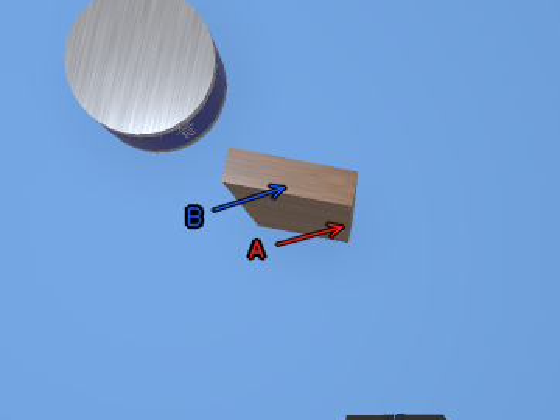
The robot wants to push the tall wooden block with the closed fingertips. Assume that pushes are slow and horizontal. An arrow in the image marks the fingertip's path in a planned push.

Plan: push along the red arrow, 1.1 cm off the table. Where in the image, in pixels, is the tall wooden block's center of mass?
[299, 203]

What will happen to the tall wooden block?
It slides, and turns counterclockwise by about 15° (seen from above).
